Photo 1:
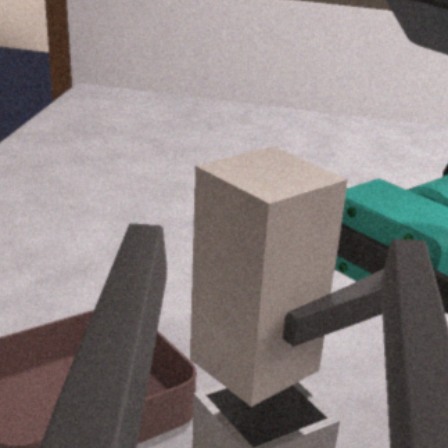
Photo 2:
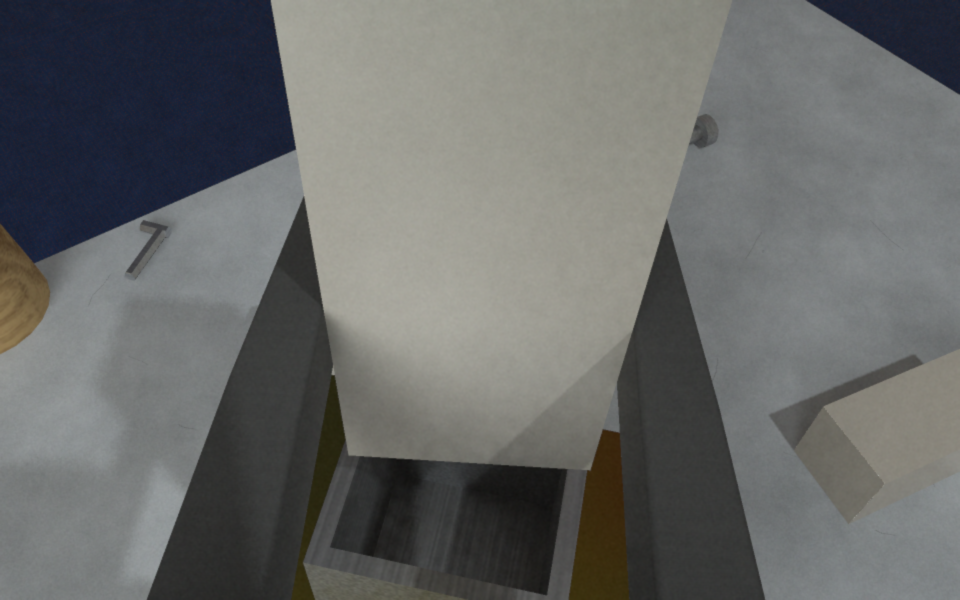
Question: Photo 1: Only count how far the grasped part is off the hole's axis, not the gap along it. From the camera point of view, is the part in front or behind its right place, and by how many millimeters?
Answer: In front, 5.0 mm
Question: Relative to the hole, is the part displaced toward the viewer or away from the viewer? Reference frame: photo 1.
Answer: Toward the viewer
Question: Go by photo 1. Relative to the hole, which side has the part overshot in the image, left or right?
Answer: Left
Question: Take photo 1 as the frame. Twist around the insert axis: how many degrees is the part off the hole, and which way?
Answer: 9.1°, counterclockwise
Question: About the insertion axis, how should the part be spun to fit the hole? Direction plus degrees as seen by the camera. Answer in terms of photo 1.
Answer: CW 9.1°
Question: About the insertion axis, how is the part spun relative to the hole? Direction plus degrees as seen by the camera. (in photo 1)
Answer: CCW 9.1°
